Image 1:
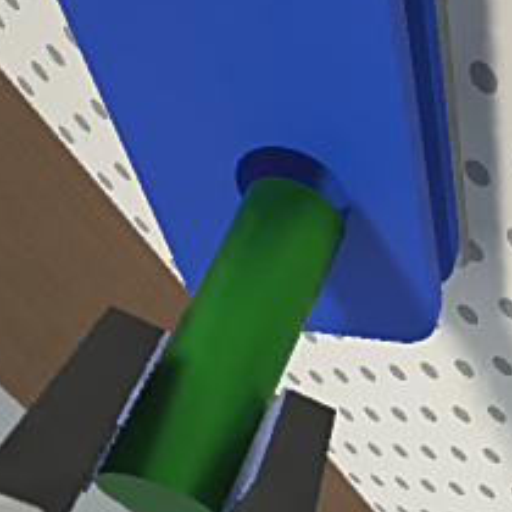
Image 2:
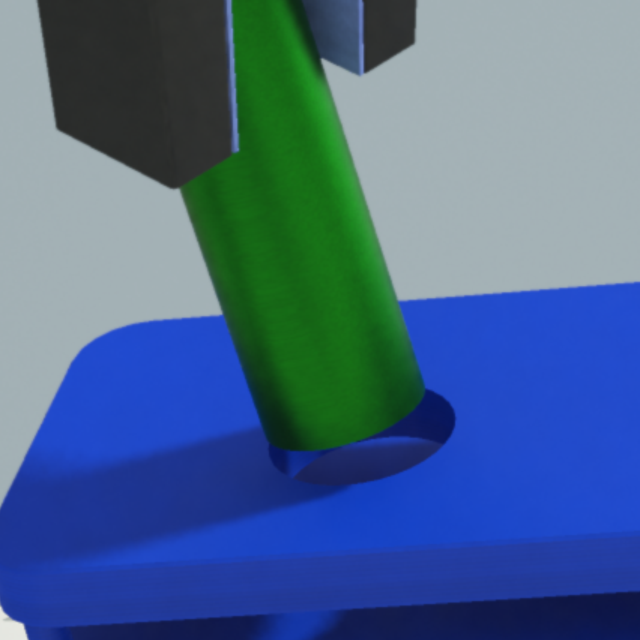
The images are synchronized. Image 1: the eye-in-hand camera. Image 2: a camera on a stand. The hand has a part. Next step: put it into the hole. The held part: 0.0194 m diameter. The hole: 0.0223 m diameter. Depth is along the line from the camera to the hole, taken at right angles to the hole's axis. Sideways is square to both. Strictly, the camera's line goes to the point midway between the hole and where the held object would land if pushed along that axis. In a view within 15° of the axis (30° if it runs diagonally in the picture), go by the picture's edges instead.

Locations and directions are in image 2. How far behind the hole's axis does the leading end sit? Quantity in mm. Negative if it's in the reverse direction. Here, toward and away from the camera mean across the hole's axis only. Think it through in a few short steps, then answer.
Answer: Image 2: leading end at (344, 409), hole at (362, 433)
Image 1: leading end at (296, 213), hole at (292, 193)
Let g be the gap along the axis, d the offset away from image 2's camera, and s the offset to the right in image 2
s ≈ -1.4 mm
In image 2 it looks 3.1 mm out along the axis: 0.86 g + 0.5 d = 3.1
In image 1 it looks 2.2 mm across the axis (right is positive): -0.69 d - 0.73 s = 2.2
Solving: g = 4.6 mm, d = -1.7 mm
Final answer: -1.7
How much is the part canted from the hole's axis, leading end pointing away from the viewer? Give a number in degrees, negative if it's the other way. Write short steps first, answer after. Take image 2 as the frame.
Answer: If it were straight, the part would be seen about 60° from end-on
It's seen about 67° from end-on
Its rear end leans 67 - 60 = 7° away from the viewer, so its leading end points toward the viewer
Final answer: -7
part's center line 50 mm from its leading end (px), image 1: (187, 438)
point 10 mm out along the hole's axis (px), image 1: (276, 228)
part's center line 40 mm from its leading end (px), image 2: (239, 94)
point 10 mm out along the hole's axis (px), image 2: (346, 360)
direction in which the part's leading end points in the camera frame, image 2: [0.26, 0.88, 0.40]
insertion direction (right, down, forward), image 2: [0.15, 0.86, 0.50]
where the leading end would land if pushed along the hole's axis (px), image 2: (352, 443)
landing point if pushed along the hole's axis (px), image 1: (304, 198)
